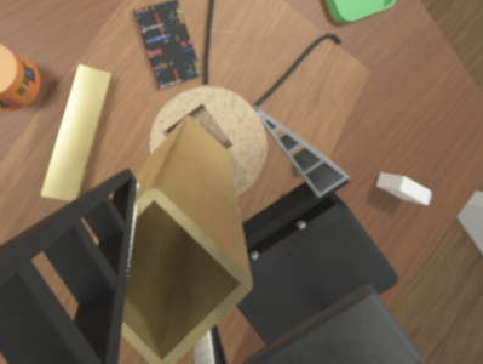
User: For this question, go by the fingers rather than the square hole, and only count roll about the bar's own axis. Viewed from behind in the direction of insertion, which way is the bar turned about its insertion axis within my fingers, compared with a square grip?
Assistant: Anticlockwise

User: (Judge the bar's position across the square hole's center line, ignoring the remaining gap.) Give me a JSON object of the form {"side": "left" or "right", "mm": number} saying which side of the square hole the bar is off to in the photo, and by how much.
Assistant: {"side": "left", "mm": 2.9}

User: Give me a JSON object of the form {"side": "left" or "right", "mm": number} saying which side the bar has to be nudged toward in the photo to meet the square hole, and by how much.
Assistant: {"side": "right", "mm": 2.9}

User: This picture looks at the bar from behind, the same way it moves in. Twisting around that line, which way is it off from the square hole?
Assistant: Counterclockwise.

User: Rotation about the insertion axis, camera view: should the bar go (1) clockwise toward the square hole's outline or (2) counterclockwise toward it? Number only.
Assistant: 1

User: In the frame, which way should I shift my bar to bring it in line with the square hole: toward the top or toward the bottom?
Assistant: top

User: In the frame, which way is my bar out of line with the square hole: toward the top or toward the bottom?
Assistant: bottom
